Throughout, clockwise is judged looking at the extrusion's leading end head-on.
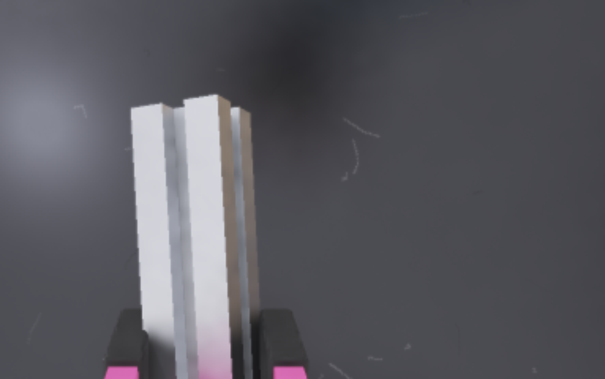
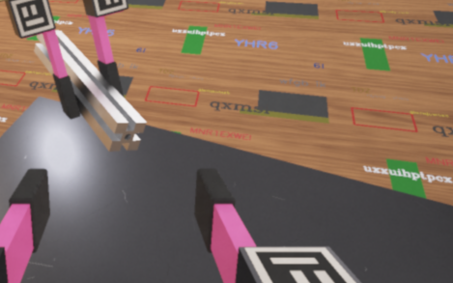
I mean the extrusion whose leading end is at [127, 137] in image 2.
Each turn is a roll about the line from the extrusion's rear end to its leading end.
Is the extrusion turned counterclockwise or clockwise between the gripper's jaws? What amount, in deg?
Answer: Clockwise, 22.9°
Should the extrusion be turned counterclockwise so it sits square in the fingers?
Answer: Yes
